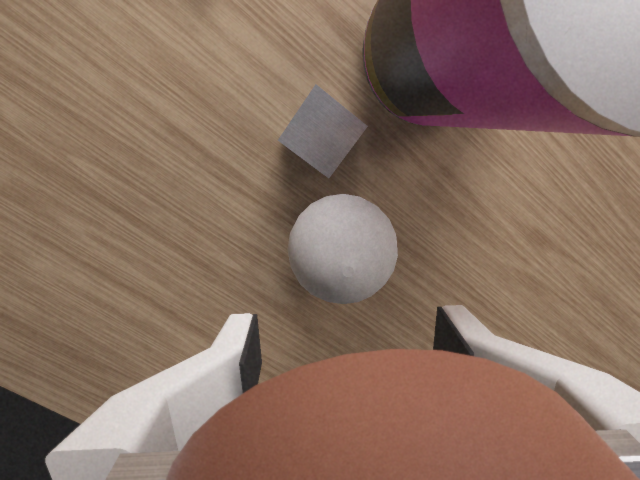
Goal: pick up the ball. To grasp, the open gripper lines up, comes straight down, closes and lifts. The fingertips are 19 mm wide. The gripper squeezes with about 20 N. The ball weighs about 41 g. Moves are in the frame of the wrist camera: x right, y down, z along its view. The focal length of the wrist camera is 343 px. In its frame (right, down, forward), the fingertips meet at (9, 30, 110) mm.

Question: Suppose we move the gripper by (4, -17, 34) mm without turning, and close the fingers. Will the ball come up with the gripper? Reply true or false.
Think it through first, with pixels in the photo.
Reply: Open fingertips: (284, 274) and (417, 268)
Their height above the table: 44 mm
Way in: clear.
The fingers overlap it by 7 mm from their tips.
They meet a corner or a slope.
That's too steep for friction to hold.
Answer: false

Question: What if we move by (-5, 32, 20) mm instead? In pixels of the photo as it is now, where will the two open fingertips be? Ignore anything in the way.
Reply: (255, 409) and (403, 402)

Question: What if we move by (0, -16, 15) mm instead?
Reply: (267, 282) and (420, 276)

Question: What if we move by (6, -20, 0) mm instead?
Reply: (277, 276) and (451, 269)

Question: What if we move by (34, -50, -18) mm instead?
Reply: (375, 168) and (581, 162)

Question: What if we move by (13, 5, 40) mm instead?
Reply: (305, 323) and (433, 317)

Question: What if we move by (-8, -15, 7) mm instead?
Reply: (240, 289) and (404, 282)

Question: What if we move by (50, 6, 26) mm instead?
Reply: (398, 335) and (539, 329)
